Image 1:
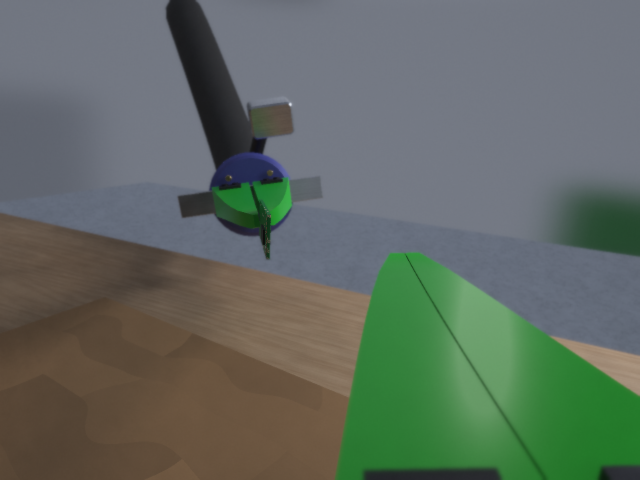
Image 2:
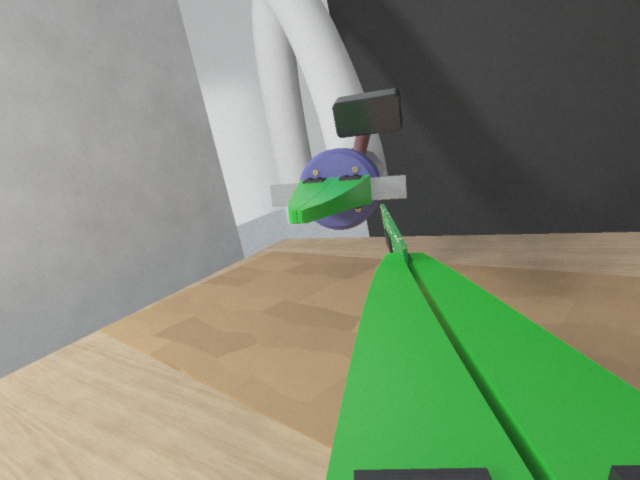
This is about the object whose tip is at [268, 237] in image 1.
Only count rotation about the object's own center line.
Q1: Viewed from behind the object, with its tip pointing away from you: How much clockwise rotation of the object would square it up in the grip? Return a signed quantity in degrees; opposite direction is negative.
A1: +10
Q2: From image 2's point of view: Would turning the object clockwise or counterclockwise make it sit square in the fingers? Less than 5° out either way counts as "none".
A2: Clockwise
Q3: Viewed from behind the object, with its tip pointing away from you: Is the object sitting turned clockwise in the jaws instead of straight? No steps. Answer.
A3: No
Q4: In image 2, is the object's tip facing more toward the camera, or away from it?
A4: Away
